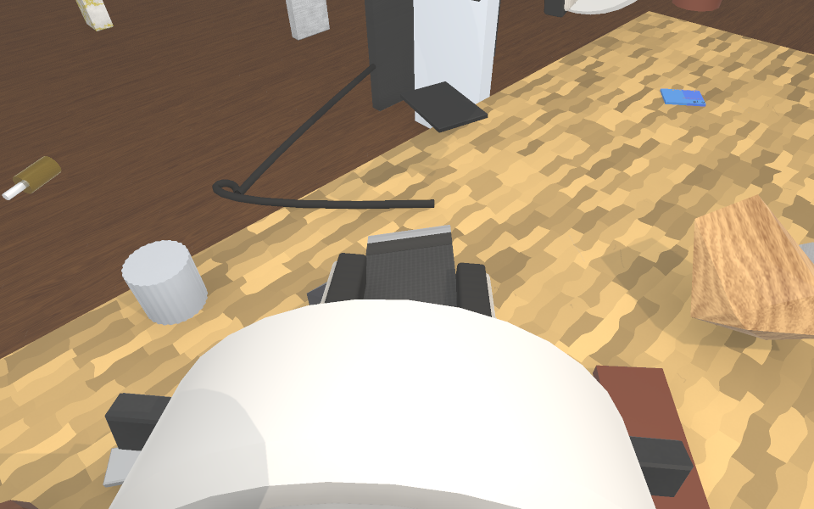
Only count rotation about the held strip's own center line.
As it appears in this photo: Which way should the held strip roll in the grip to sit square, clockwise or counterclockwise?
clockwise
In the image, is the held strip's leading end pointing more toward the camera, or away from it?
away
